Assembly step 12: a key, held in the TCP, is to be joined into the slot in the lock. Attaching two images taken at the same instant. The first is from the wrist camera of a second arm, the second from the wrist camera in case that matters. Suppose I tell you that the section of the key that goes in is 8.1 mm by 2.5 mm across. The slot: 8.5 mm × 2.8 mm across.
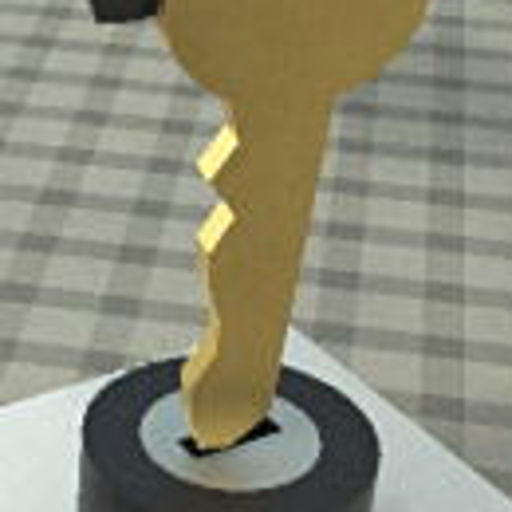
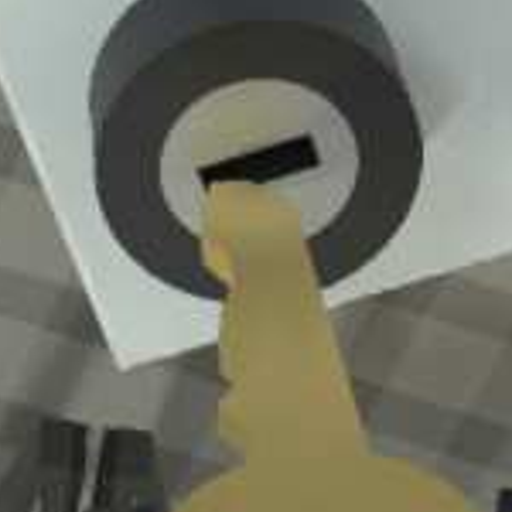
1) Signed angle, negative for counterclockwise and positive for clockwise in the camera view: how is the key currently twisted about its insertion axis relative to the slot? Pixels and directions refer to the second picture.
16°
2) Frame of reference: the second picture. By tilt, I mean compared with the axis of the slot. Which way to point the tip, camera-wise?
Away from the camera.
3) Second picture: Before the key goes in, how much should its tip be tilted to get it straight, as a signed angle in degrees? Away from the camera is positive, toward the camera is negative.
+3°
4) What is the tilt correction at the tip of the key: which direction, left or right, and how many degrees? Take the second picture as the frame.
Right, 2°
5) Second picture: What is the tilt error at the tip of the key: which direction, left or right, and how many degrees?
Left, 2°
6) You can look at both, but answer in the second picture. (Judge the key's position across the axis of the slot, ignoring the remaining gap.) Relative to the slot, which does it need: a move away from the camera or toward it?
toward
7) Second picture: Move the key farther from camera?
No
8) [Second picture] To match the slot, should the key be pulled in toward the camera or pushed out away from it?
Pulled in
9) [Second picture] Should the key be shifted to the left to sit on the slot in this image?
No
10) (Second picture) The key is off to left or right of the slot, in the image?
Left
